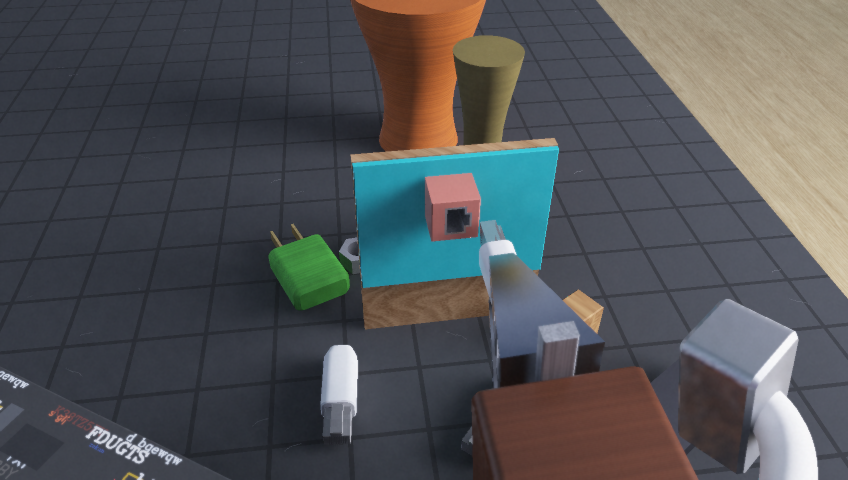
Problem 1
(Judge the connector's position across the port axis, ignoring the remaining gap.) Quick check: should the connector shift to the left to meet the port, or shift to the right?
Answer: It should shift to the left.

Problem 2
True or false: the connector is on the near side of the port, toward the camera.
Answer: False
